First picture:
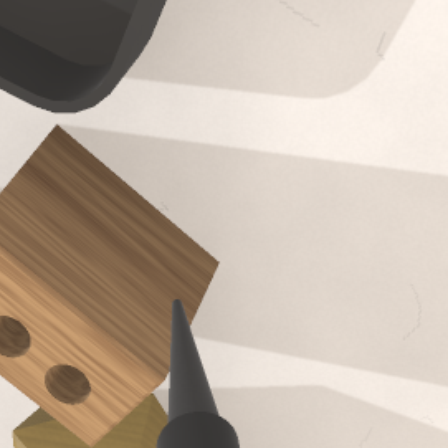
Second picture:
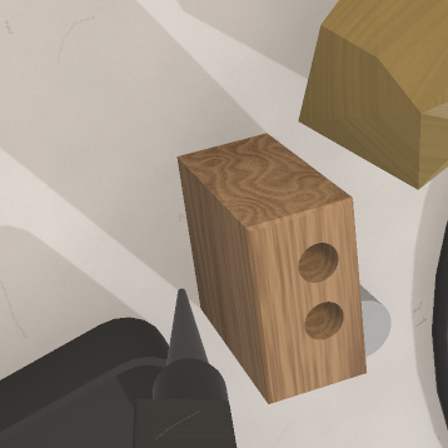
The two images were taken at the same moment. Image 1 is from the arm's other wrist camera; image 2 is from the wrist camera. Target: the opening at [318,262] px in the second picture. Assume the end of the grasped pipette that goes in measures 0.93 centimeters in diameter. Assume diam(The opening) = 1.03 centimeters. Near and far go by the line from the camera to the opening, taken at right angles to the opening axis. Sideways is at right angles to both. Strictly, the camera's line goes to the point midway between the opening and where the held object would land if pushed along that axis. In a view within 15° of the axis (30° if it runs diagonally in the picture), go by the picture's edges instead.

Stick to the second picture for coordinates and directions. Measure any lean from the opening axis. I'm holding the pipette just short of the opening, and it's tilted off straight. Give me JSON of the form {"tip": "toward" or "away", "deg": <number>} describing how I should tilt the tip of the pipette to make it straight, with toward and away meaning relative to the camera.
{"tip": "toward", "deg": 17}
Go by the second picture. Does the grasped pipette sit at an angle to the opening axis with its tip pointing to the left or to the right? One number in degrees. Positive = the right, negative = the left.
8
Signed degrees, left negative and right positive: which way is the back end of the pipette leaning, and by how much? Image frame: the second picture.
-8°
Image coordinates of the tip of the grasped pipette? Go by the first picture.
(177, 303)
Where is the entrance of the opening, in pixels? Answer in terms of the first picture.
(67, 384)
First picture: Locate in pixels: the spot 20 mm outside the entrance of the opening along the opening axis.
(35, 441)
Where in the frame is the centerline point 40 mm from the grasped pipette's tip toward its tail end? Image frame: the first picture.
(192, 413)
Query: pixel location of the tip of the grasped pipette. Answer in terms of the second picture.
(181, 292)
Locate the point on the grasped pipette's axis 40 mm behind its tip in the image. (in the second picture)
(187, 368)
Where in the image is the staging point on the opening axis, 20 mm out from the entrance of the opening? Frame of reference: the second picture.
(360, 303)
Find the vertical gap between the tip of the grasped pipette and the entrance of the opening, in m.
0.002 m
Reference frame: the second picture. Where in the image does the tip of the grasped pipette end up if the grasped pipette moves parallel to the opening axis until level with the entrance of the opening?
(179, 289)
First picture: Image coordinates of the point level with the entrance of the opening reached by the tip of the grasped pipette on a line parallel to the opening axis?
(179, 299)
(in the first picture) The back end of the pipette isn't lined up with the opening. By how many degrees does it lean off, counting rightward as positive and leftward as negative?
+14°
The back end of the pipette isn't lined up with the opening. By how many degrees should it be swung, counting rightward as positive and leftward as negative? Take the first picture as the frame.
-14°
